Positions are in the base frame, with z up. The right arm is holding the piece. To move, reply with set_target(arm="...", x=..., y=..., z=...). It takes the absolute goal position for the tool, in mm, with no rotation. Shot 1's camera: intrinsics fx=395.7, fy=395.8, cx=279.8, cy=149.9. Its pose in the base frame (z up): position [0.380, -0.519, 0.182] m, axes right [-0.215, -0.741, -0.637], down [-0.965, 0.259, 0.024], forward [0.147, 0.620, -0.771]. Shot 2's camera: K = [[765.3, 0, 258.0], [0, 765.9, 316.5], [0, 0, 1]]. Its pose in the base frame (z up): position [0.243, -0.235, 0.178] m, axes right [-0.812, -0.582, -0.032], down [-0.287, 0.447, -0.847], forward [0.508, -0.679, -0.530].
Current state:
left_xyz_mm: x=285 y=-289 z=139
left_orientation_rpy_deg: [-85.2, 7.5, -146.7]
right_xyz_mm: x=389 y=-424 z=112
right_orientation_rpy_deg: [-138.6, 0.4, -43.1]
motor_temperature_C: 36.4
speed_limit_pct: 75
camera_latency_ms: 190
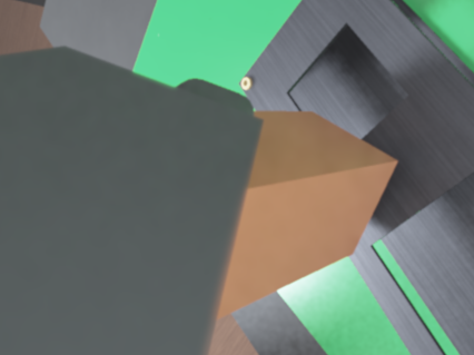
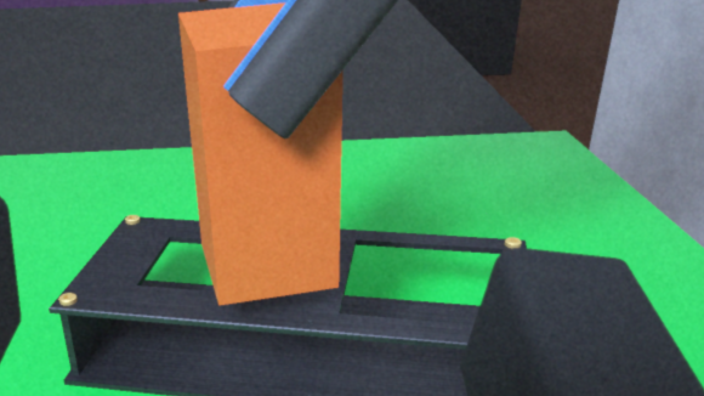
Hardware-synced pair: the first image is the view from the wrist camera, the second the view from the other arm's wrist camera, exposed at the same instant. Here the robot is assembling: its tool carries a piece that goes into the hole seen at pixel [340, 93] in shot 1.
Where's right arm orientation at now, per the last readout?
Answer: [-138.6, 0.4, -43.1]
